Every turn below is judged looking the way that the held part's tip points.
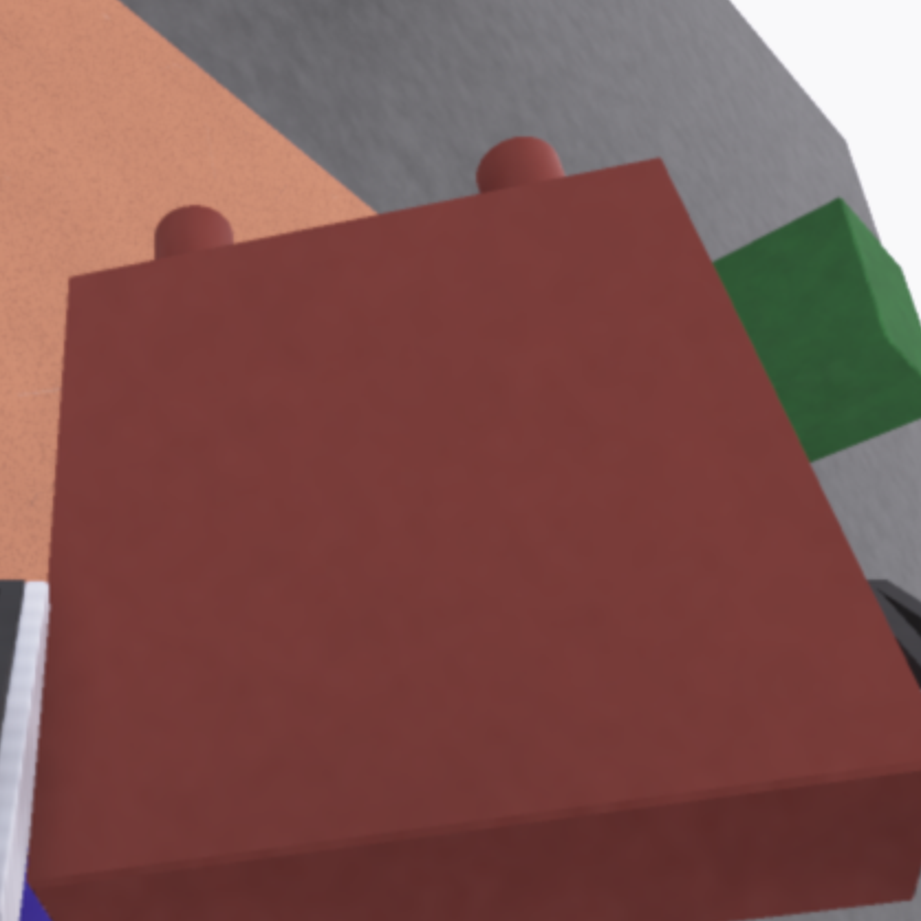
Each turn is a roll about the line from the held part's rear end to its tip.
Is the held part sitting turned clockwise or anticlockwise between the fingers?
Anticlockwise
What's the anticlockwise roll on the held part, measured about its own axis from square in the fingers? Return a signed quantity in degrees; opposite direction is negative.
13.4
